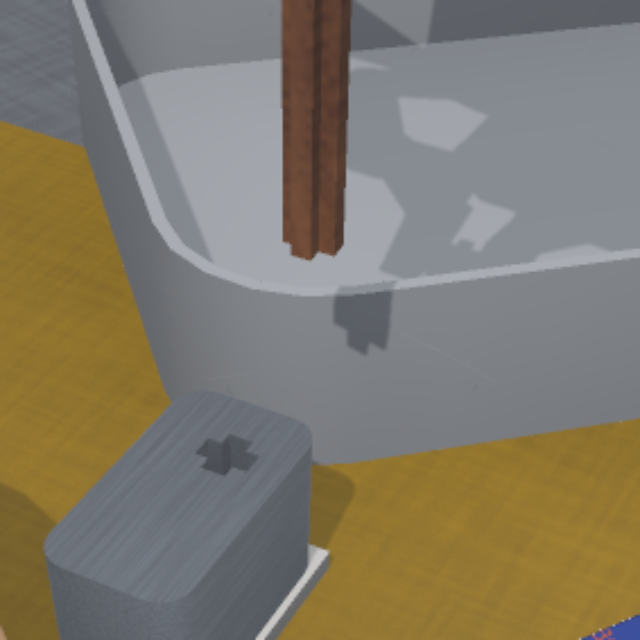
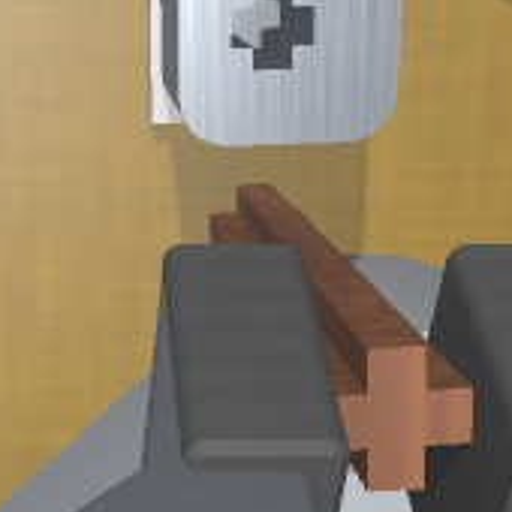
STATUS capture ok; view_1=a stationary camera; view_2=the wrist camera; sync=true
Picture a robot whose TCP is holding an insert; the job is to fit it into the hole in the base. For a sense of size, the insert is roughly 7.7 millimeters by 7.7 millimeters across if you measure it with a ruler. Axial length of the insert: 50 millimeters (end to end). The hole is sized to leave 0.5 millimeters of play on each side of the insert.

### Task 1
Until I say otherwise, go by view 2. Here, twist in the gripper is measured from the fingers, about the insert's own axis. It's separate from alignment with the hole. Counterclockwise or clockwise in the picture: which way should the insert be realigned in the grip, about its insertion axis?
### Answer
clockwise
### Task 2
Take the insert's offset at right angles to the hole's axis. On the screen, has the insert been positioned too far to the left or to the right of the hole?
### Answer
It has been positioned too far to the left.
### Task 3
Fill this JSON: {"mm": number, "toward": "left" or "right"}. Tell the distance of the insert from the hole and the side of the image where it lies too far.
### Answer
{"mm": 5, "toward": "left"}
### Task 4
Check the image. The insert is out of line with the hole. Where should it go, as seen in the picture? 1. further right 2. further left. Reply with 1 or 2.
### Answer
1
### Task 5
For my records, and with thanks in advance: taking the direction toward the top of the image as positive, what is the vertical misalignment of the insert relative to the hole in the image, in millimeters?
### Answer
-15 mm
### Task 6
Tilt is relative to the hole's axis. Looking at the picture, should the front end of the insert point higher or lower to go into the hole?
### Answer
higher
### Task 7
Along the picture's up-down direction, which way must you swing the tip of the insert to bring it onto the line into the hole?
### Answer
Upward
